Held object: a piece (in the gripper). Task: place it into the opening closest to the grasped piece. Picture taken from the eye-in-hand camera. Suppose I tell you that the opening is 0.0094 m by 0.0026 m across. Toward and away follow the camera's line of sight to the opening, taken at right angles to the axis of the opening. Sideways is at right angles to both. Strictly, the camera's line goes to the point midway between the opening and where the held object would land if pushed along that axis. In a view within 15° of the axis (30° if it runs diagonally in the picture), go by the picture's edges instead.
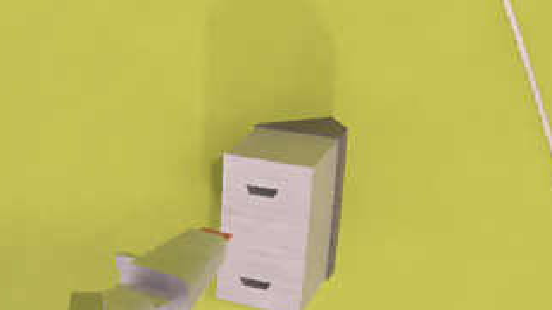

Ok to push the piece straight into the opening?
Yes. It's lined up and straight, so slide it straight in.
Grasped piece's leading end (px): (218, 233)
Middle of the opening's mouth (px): (261, 191)
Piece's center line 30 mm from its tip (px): (155, 291)
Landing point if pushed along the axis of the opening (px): (261, 191)
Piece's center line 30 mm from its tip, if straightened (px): (155, 291)
